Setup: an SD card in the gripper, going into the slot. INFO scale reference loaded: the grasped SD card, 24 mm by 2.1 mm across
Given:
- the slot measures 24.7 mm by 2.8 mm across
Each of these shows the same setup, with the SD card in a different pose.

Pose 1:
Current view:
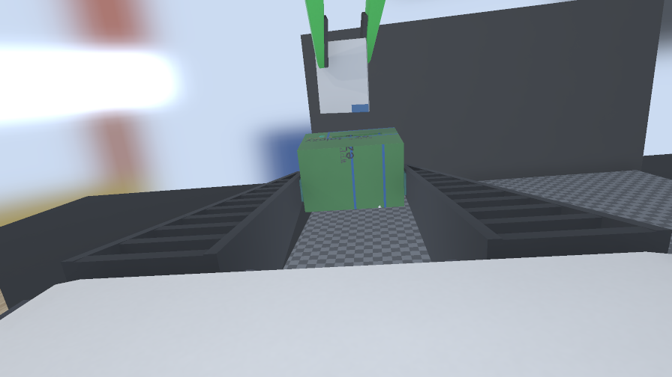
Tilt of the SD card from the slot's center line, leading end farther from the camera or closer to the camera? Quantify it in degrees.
Closer, 2 degrees
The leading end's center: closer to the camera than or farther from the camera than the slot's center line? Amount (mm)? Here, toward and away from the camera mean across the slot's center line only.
Closer, 0.3 mm
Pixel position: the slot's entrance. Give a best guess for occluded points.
[357, 135]
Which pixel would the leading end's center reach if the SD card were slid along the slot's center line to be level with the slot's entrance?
[346, 136]

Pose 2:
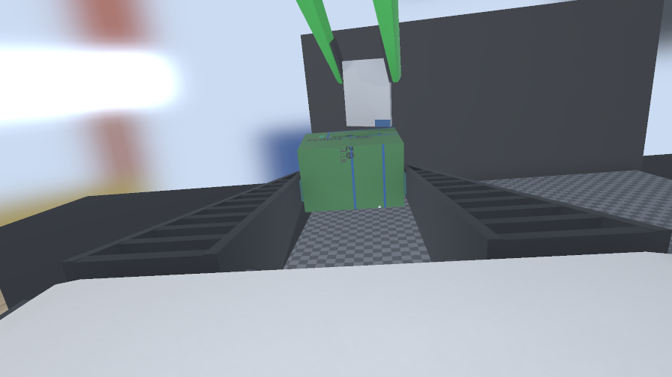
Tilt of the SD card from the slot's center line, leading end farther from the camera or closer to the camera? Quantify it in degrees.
0 degrees
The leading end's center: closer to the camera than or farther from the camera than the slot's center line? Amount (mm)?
Farther, 7.2 mm
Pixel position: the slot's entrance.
[357, 135]
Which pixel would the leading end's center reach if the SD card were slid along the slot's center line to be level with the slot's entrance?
[368, 131]

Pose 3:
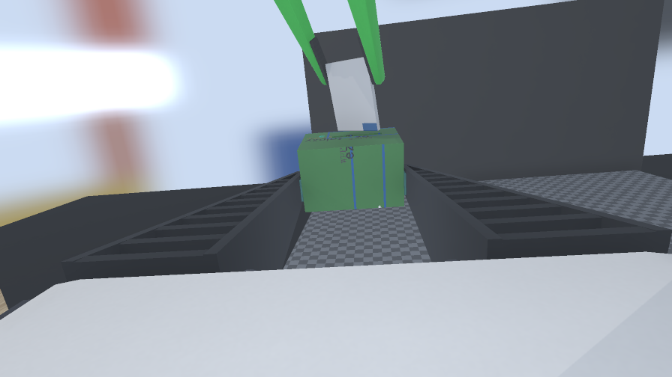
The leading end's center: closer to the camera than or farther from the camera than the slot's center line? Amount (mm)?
Closer, 4.7 mm
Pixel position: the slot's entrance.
[357, 135]
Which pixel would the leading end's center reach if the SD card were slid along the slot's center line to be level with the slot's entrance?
[358, 137]

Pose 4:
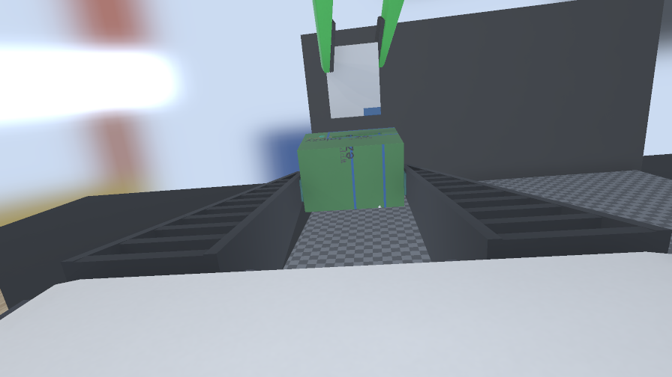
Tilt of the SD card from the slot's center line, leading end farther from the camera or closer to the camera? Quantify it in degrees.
Farther, 1 degree
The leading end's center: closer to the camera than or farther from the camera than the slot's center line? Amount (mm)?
Farther, 0.1 mm
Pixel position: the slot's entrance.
[357, 135]
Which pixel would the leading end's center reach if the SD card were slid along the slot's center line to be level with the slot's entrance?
[357, 135]

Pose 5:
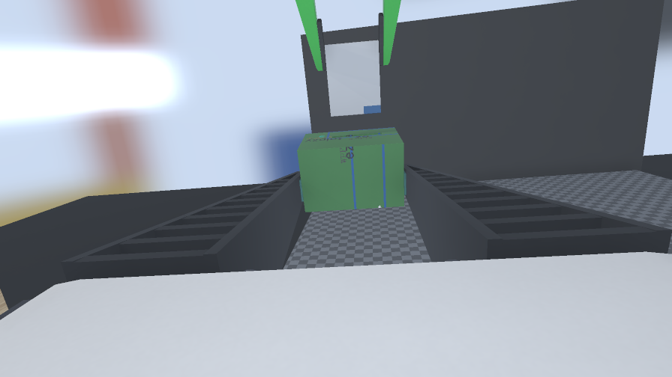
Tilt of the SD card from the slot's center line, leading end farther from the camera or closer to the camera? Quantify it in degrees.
0 degrees
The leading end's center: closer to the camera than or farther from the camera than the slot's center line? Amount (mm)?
0.0 mm
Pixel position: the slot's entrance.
[357, 135]
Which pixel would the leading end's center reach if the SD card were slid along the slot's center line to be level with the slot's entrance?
[357, 135]

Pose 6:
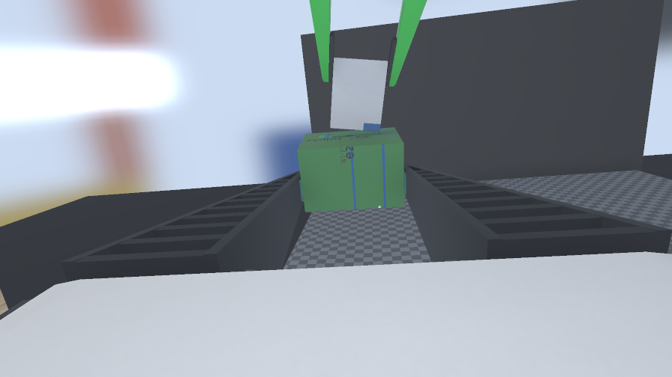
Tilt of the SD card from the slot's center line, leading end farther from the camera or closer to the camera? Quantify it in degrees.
Farther, 3 degrees
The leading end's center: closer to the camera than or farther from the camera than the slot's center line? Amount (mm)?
Closer, 1.8 mm
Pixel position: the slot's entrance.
[357, 135]
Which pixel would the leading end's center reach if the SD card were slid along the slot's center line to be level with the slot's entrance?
[355, 136]

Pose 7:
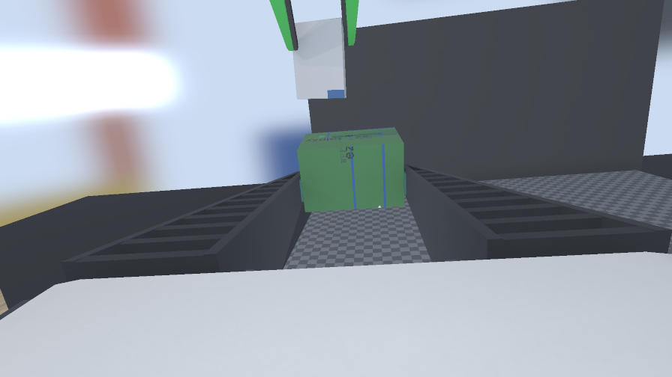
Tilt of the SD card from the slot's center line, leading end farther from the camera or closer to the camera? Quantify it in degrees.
Closer, 2 degrees
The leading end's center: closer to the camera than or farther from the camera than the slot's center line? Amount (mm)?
Closer, 6.6 mm
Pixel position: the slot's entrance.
[357, 135]
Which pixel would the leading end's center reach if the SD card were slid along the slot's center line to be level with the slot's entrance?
[325, 141]

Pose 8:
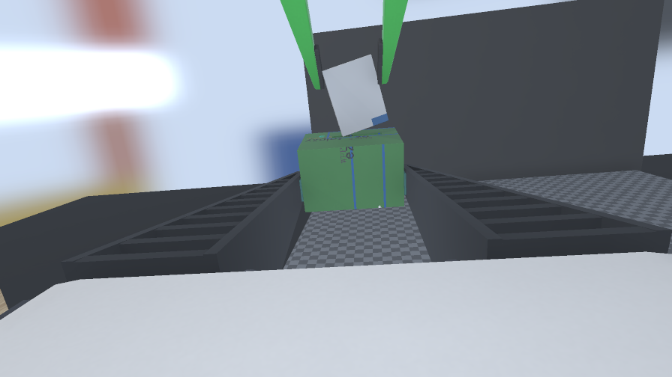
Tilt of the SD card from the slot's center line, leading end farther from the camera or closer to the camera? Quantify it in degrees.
0 degrees
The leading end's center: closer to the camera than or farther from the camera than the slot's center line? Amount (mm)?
Farther, 1.3 mm
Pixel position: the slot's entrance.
[357, 135]
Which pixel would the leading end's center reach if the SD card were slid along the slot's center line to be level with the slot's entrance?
[365, 134]
